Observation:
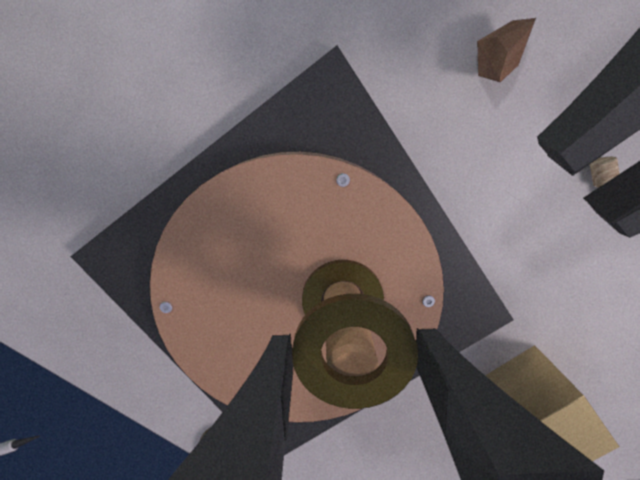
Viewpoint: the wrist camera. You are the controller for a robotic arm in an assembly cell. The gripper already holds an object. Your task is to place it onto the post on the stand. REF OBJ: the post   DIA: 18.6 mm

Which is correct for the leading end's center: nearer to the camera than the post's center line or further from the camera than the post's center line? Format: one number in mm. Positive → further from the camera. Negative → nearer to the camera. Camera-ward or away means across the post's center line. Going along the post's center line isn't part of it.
-11.7
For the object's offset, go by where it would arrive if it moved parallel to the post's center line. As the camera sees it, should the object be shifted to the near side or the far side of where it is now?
the far side
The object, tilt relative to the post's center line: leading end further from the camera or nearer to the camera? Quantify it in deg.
Further, 1 deg
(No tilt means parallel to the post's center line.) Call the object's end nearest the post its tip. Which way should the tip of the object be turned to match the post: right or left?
Left
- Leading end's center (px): [353, 348]
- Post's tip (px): [352, 369]
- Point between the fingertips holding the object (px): [353, 349]
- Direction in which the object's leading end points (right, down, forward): [0.05, -0.29, 0.96]
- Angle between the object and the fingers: 3 deg
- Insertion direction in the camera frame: [-0.01, -0.29, 0.96]
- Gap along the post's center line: 4.8 mm
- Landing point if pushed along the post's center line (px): [352, 340]
